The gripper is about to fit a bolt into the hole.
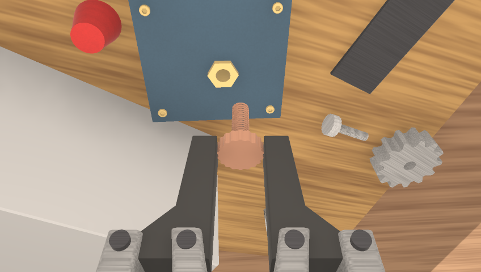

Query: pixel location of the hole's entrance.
(223, 75)

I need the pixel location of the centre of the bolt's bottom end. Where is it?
(240, 108)

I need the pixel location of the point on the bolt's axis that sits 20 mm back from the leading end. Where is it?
(240, 151)

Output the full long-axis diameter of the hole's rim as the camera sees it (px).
15 px

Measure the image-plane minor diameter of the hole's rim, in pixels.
13 px

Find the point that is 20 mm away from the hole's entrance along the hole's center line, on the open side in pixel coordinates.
(224, 101)

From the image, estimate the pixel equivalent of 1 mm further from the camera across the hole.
2.0

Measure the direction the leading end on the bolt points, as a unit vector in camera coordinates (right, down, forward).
[0.00, -0.73, 0.69]

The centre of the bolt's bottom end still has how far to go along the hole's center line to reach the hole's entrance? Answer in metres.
0.0324 m

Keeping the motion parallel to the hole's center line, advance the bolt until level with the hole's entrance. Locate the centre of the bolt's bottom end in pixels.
(235, 64)

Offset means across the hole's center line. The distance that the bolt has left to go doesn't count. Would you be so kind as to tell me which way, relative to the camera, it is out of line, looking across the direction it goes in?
Toward the camera

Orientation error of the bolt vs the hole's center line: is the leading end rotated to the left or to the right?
Right

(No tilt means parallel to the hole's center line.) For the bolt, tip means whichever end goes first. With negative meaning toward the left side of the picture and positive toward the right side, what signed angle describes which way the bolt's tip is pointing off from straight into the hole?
+4°

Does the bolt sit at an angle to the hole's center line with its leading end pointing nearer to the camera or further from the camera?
Nearer
